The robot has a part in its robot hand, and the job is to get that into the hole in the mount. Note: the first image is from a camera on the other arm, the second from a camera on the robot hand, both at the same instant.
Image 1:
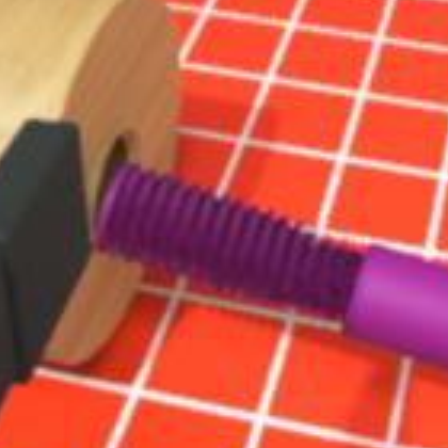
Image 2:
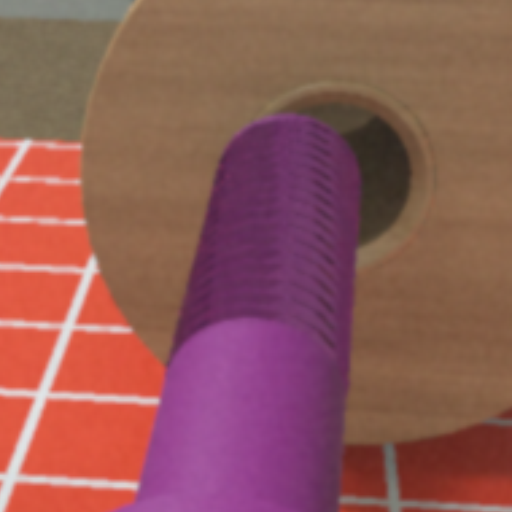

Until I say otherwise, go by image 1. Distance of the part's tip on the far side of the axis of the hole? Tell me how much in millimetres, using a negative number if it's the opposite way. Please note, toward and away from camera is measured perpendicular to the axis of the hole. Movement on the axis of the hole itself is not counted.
-4.8
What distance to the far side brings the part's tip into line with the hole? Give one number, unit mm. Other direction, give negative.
4.8
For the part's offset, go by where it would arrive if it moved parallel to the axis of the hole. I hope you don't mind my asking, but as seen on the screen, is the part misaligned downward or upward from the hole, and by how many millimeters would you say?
Downward, 3.9 mm
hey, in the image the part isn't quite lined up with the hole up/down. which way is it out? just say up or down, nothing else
down
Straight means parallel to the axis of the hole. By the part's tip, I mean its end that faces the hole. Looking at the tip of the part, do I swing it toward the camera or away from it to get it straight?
Away
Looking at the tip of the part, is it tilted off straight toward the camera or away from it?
Toward
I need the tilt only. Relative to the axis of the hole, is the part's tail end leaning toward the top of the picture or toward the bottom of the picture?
down
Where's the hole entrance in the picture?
[118, 187]
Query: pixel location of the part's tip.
[113, 206]
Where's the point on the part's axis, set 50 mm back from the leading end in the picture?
[348, 284]
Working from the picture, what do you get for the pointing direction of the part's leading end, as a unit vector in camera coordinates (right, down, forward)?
[-0.95, -0.30, 0.10]
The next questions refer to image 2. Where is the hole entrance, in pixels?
[332, 184]
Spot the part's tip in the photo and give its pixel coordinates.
[287, 179]
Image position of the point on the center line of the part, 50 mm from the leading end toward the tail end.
[255, 385]
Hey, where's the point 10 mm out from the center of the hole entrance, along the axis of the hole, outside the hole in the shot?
[332, 208]
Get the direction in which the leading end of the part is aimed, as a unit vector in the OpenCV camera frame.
[0.15, -0.58, 0.80]
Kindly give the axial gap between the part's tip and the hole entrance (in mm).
1.5 mm
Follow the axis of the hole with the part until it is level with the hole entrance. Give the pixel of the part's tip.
[287, 176]
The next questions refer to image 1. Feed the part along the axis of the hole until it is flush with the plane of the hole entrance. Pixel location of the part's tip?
[106, 205]
